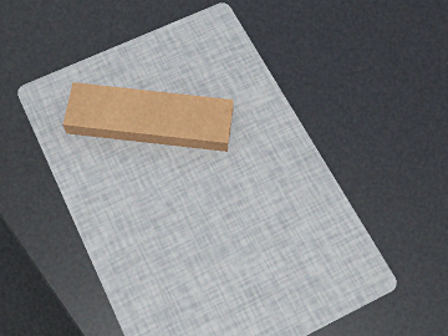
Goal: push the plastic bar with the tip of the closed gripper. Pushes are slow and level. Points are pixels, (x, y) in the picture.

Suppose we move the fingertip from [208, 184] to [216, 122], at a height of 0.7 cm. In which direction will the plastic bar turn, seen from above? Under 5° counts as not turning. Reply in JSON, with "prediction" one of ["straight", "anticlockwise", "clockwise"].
{"prediction": "anticlockwise"}
